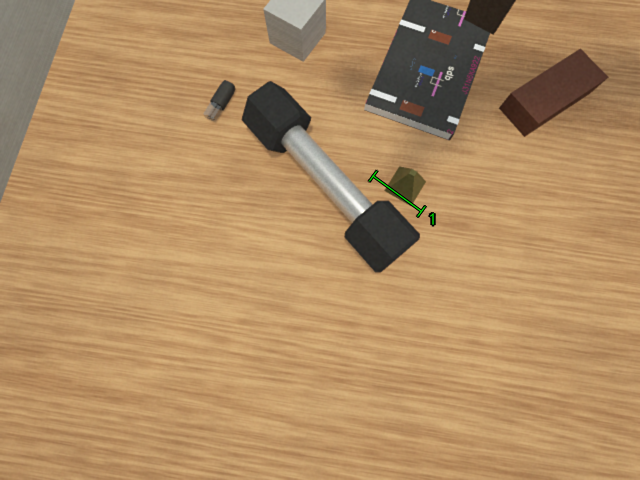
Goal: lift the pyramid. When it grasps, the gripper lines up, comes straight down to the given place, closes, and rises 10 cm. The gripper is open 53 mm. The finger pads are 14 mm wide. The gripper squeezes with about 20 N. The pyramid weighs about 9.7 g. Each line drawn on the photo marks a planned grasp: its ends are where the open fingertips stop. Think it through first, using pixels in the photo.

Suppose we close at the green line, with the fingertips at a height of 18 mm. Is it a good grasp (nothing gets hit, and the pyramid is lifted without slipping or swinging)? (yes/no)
Open fingertips: [373, 176] and [421, 211]
Way in: clear.
Between the pads: nothing. They close 3 mm to the side of it.
Answer: no
